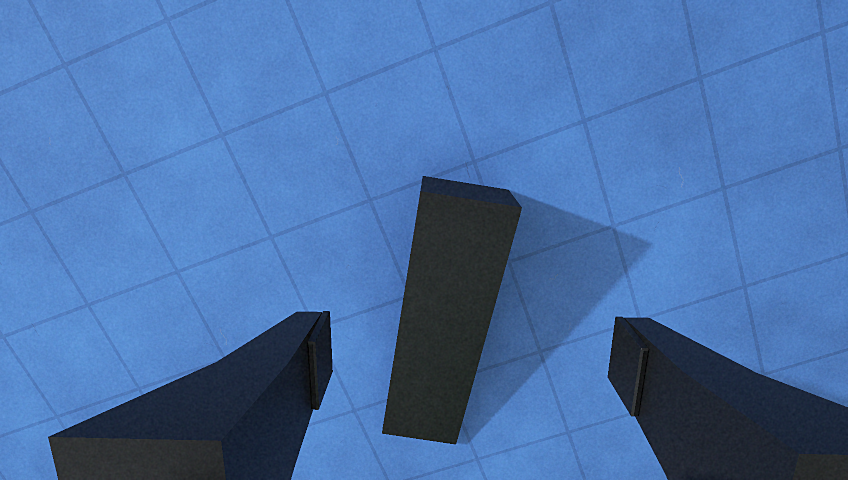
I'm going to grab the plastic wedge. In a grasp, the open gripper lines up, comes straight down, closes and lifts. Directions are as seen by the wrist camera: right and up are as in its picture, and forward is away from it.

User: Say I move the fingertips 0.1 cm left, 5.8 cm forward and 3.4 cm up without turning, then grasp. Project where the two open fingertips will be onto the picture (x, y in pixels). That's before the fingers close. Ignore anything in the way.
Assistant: (359, 217) and (549, 220)

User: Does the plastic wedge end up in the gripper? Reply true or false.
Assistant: true
